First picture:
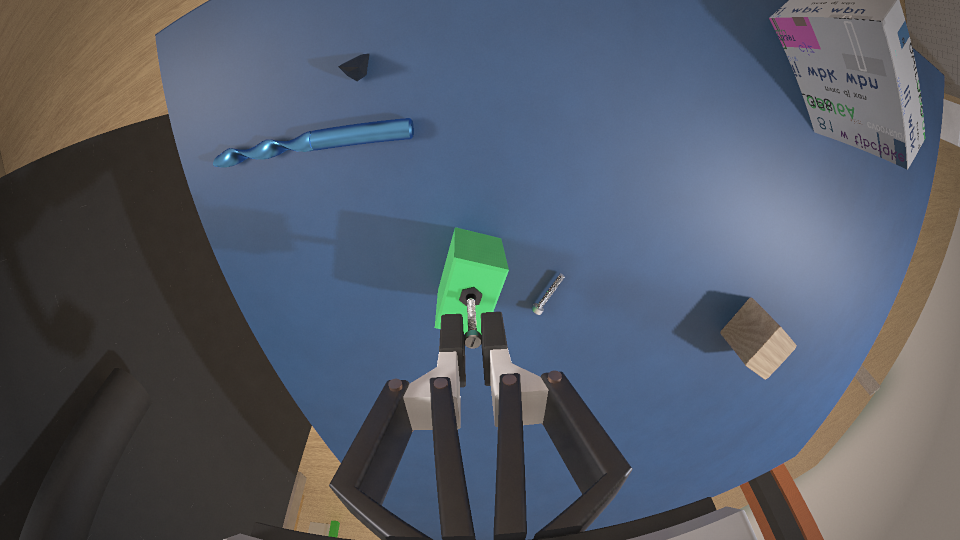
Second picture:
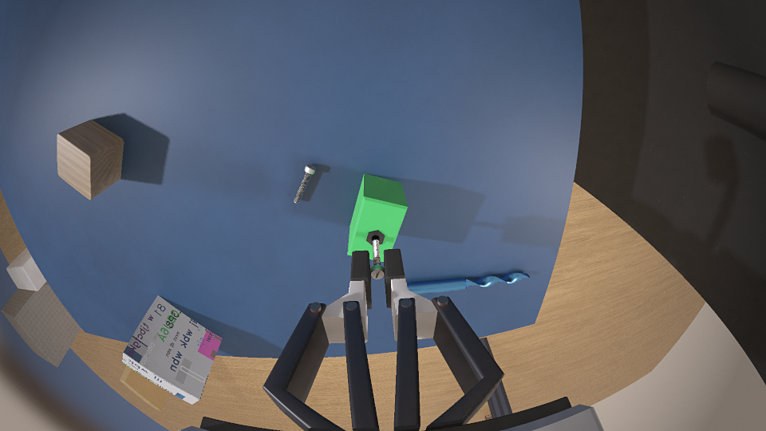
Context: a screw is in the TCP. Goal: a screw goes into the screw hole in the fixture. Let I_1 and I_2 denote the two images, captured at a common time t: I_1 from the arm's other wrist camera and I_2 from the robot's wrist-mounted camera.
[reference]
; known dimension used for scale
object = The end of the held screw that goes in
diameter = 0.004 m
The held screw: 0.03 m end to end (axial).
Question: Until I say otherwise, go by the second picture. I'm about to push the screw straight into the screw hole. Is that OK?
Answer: Yes. It's lined up and straight, so slide it straight in.
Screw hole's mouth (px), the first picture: (470, 297)
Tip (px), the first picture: (470, 301)
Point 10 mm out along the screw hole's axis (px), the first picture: (471, 309)
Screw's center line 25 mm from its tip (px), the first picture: (472, 334)
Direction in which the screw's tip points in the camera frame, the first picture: [-0.05, -0.49, 0.87]
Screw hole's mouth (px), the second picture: (375, 238)
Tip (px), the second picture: (375, 241)
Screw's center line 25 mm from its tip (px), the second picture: (377, 268)
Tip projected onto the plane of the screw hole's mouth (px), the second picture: (375, 238)
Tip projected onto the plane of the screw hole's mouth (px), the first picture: (470, 297)
